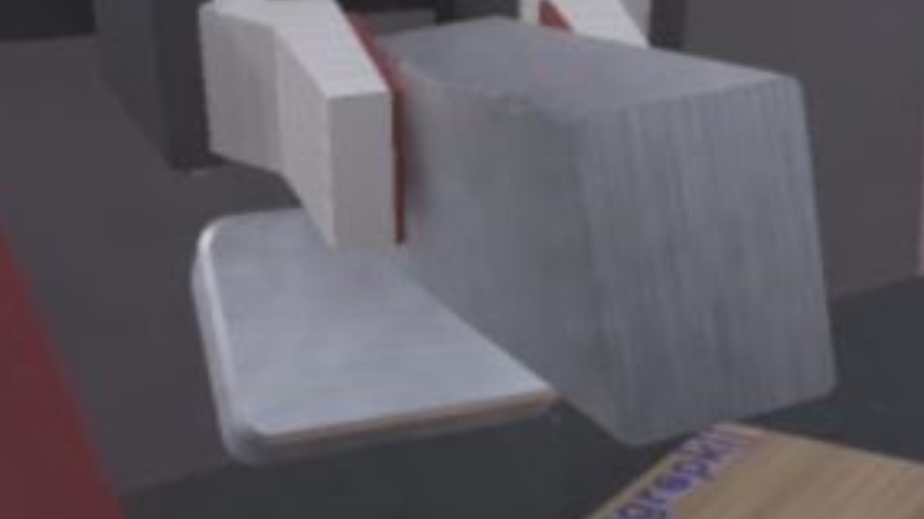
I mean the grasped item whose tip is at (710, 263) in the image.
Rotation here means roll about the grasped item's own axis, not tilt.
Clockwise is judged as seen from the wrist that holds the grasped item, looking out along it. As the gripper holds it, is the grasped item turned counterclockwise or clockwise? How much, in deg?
5 degrees clockwise
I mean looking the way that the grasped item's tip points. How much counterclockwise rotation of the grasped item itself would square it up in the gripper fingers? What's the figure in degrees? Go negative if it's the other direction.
5
